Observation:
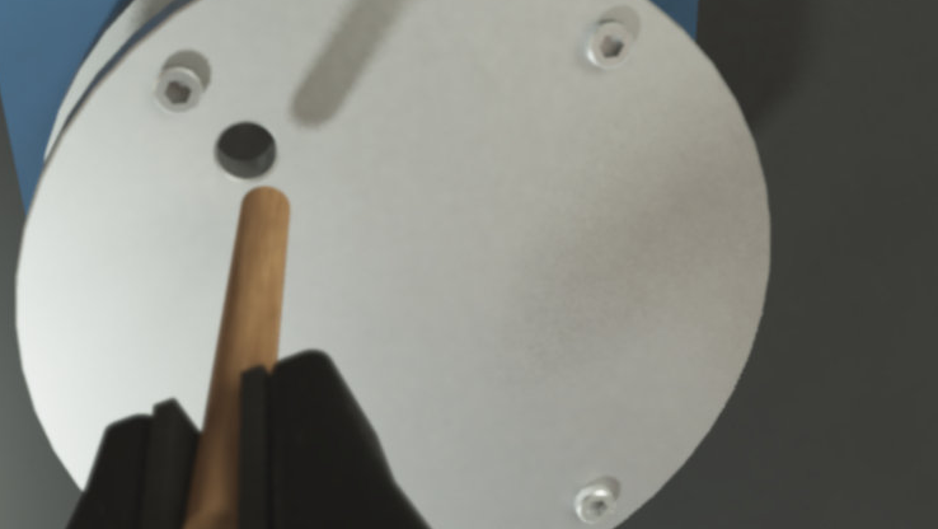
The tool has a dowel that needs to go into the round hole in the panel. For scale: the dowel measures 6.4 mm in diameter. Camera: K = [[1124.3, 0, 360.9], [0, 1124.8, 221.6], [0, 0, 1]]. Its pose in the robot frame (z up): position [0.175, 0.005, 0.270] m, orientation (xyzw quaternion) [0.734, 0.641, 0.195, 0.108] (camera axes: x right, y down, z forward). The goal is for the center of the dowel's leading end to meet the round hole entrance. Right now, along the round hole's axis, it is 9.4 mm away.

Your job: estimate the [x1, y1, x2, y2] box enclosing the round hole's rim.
[216, 123, 277, 180]
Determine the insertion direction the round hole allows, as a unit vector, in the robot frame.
[0.00, 0.00, -1.00]
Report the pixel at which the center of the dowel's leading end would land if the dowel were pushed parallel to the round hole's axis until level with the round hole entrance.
[260, 180]
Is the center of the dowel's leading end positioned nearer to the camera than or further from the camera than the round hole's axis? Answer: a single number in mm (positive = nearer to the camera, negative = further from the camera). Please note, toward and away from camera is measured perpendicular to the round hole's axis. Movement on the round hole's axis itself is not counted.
-4
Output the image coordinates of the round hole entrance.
[247, 152]
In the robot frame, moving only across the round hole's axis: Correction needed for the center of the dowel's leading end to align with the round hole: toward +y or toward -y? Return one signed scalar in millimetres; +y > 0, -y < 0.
-1
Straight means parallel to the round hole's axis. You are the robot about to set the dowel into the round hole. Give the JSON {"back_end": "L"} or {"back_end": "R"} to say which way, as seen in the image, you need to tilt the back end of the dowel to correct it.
{"back_end": "R"}
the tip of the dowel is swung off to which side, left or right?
right
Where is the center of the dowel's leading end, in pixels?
[265, 208]
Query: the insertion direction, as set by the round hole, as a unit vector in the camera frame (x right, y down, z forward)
[-0.15, -0.41, 0.90]
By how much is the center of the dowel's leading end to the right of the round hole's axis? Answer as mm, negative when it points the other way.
1
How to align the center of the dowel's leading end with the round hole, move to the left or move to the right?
left
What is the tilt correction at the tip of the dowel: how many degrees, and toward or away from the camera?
1.8° away from the camera
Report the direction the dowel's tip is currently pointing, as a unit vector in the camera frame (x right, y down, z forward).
[-0.02, -0.46, 0.89]
